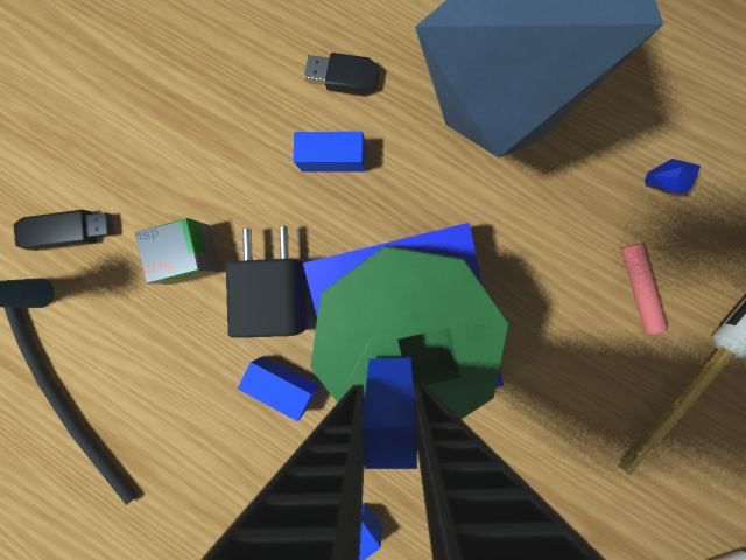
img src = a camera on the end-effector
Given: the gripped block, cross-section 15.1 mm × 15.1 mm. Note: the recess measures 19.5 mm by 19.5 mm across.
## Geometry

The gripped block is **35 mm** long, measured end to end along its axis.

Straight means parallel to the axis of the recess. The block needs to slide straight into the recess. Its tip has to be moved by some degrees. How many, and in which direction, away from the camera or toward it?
13 degrees, away from the camera.

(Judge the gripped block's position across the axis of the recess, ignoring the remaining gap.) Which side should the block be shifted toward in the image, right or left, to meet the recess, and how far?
Right, 15.1 mm

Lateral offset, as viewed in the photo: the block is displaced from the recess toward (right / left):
Left

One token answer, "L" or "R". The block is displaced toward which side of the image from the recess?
L

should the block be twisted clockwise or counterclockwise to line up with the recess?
counterclockwise

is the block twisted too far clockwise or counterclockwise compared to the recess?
clockwise

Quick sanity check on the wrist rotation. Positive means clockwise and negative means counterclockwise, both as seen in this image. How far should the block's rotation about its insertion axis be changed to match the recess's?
-11°

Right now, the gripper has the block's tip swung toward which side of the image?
Right

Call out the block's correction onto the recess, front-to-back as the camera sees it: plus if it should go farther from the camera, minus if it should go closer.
-3.5 mm

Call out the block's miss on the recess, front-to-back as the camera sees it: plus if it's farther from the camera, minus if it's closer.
+3.5 mm

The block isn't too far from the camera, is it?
Yes, it is.
